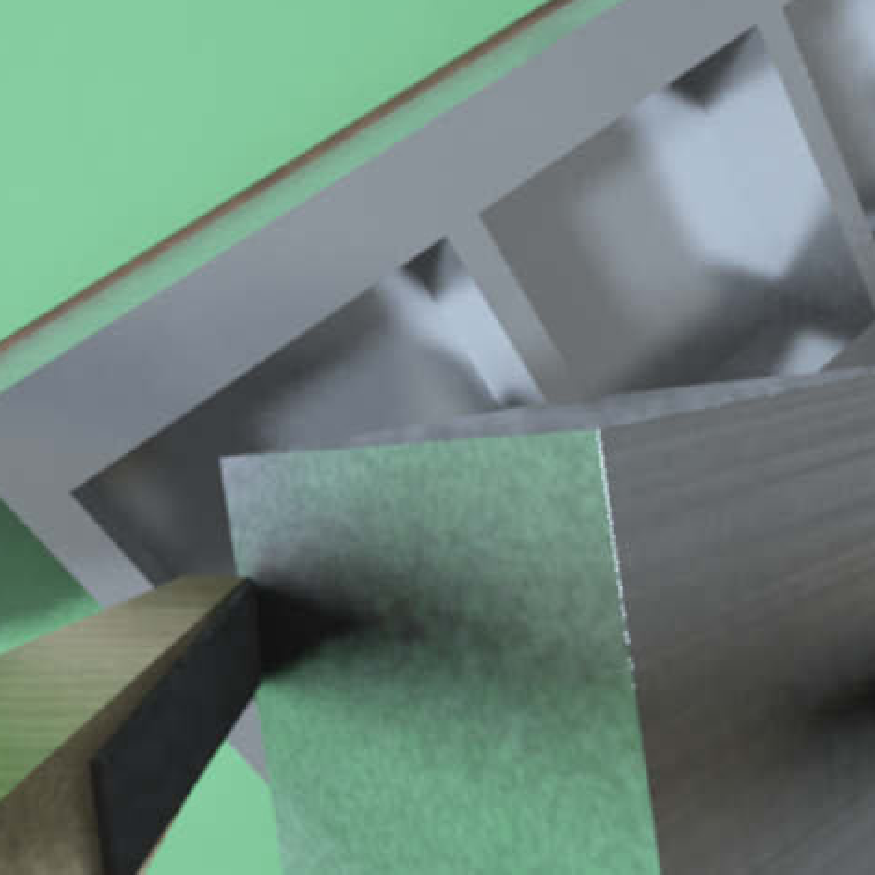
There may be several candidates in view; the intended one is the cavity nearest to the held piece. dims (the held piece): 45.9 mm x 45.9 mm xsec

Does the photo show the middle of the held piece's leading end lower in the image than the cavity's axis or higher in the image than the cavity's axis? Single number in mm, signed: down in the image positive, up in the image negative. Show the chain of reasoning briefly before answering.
Leading end at [442, 621], cavity at [390, 518]
Gap along the axis ≈ 17.2 mm
Pushed straight in, it lands at [394, 575]
Its miss has a component of 57.3 px down in the image
Scale that way ≈ 7.39 px/mm
Offset = 57.3 / 7.39 = 7.8 mm
So: 7.8

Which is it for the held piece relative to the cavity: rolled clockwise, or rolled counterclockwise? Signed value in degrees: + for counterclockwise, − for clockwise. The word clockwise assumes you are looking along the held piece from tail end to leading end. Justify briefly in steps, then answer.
Across its leading end, its midline runs from [414, 425] to [471, 815]
Matched to the cavity, that would run from [327, 469] to [542, 752]
So it's rolled about 30° clockwise
So: -30

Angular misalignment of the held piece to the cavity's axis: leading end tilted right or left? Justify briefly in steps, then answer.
Leading end at [442, 621]
50 mm back along its center line: [799, 673]
If it were straight, that would be at [690, 855]
The difference has a component of 134.2 px right
At about 10.86 px/mm, that's 134.2 / 10.86 = 12.4 mm
Its tail end leans asin(12.4 / 50) = 14° that way, so its leading end points left
So: left

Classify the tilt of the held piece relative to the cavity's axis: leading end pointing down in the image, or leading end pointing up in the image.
down
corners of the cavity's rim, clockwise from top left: [68, 492], [445, 235], [627, 537], [336, 792]
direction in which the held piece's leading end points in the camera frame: [-0.69, 0.08, 0.72]
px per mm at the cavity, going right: 7.6
